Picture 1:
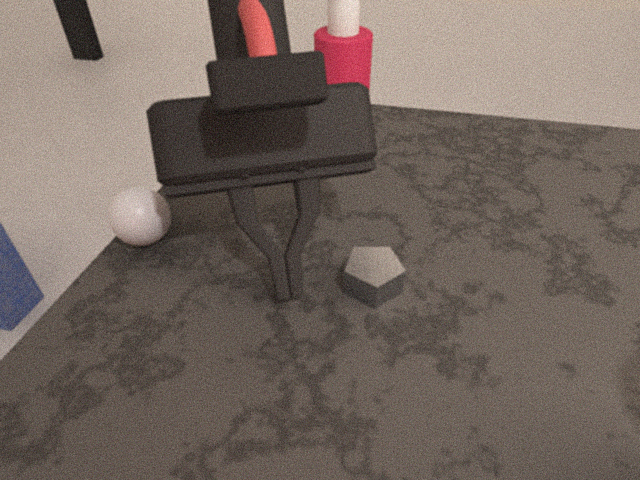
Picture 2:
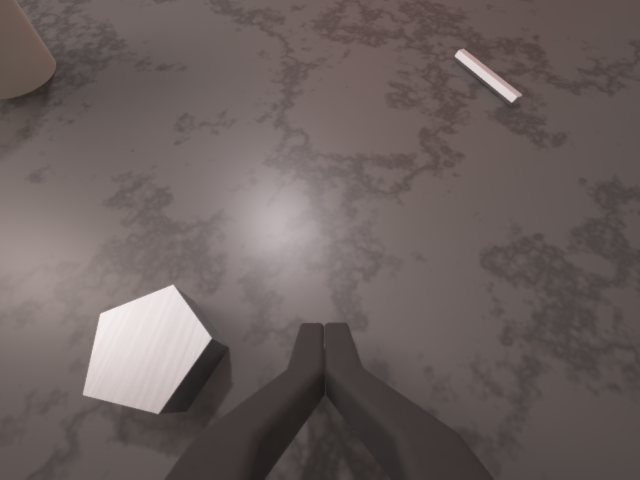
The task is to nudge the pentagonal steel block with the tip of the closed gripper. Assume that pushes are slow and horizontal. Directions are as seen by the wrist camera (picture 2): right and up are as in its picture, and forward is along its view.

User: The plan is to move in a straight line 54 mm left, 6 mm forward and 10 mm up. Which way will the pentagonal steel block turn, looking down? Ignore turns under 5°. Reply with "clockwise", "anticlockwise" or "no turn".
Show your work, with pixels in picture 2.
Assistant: The push goes from (324, 335) to (179, 303).
In picture 2, it goes mostly left.
The center of mass is at (161, 350).
The push's line passes above the center of mass.
Pushing left, above the center of mass, turns it counterclockwise.
Answer: anticlockwise

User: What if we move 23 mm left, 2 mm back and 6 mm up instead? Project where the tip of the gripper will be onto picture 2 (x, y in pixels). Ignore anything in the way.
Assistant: (258, 320)
